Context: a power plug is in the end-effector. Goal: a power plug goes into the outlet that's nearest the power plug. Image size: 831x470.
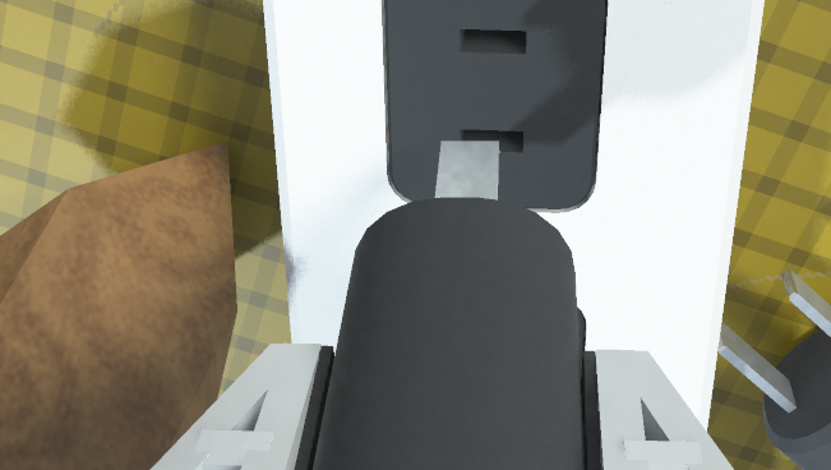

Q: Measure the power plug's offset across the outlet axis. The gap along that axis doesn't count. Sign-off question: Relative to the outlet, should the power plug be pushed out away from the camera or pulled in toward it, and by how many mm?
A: In toward the camera, 7.7 mm
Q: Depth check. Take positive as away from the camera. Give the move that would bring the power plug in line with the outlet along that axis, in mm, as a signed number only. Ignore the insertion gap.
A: -7.7
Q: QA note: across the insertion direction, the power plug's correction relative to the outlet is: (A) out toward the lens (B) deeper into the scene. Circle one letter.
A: A
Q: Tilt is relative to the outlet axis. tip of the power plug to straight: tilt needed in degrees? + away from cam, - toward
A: +9°
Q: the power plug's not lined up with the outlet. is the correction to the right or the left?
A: to the right
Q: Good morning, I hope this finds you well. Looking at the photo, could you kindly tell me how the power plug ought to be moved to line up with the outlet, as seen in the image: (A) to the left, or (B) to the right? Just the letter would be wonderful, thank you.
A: B
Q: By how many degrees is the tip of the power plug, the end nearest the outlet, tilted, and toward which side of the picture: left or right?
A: 3° to the left
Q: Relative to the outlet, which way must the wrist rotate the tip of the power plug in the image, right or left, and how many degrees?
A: Right, 3 degrees
